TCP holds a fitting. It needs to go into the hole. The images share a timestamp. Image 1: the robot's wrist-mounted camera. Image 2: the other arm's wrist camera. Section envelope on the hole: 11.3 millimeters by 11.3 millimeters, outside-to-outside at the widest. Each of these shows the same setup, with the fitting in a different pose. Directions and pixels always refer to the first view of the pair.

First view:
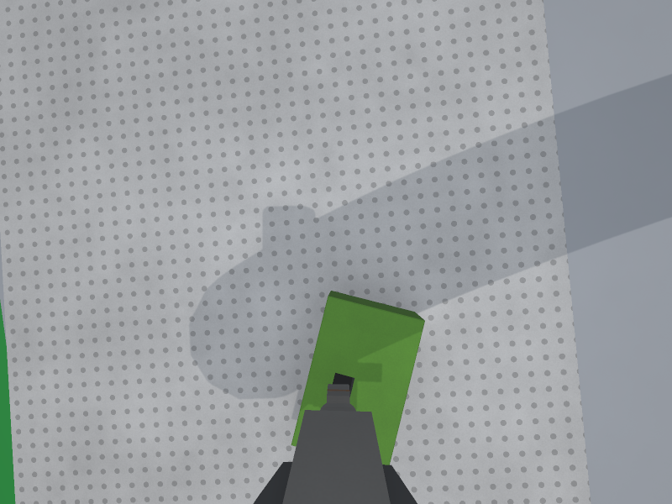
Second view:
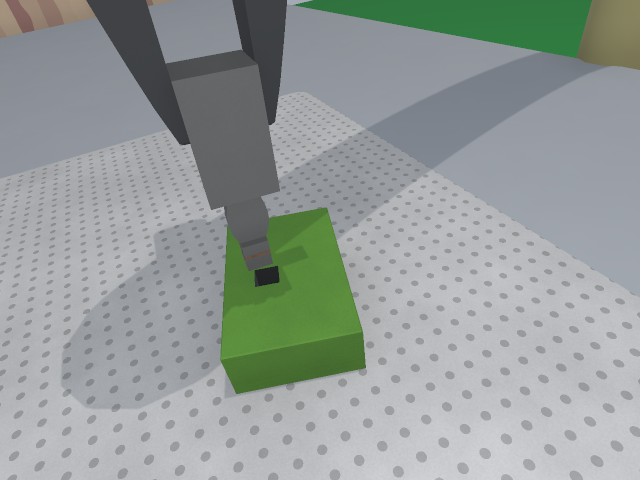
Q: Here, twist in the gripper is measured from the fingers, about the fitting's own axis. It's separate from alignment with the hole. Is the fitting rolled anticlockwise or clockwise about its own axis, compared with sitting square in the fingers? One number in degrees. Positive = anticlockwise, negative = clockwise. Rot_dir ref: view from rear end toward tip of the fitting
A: 0
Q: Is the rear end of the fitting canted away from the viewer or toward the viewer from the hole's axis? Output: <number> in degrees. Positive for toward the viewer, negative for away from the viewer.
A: +1
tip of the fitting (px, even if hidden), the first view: (338, 394)
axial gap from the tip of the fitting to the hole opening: 11 mm

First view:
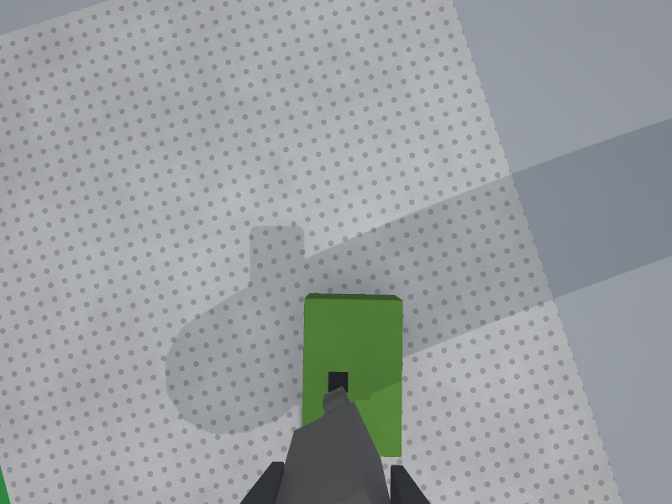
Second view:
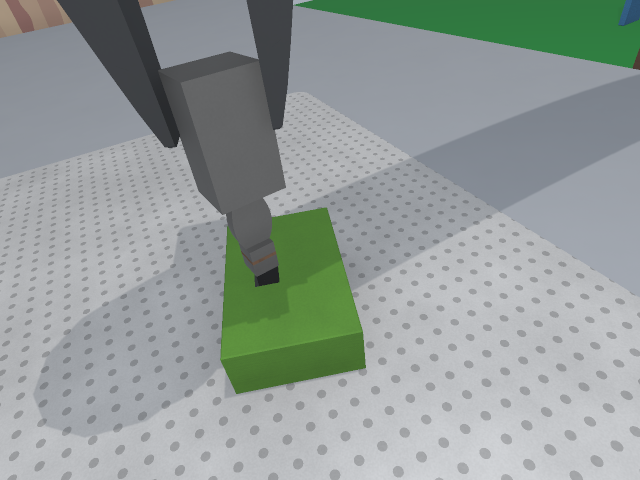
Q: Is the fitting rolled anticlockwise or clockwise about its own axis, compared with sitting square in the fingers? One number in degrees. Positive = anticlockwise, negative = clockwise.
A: +27
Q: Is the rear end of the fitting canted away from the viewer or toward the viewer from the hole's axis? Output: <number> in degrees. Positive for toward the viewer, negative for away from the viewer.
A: +3
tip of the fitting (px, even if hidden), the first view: (337, 399)
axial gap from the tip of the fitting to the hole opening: 11 mm

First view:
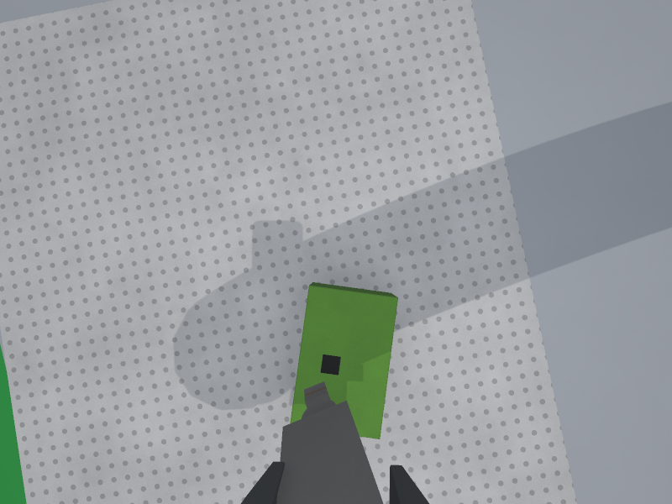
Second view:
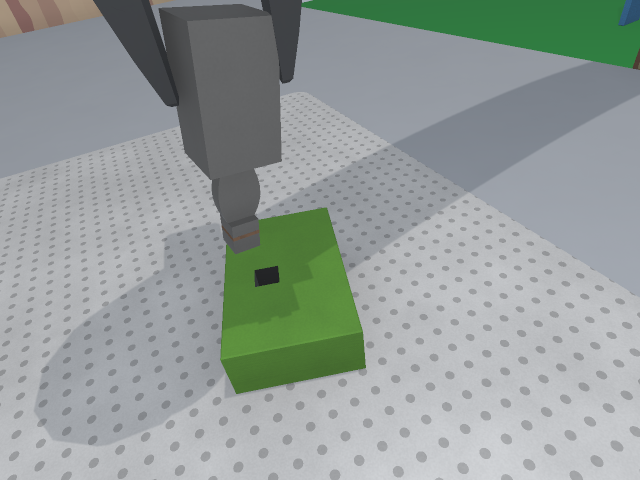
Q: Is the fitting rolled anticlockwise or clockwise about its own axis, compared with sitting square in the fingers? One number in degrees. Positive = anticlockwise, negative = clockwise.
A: +19
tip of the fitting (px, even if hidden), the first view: (317, 394)
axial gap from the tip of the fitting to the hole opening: 26 mm
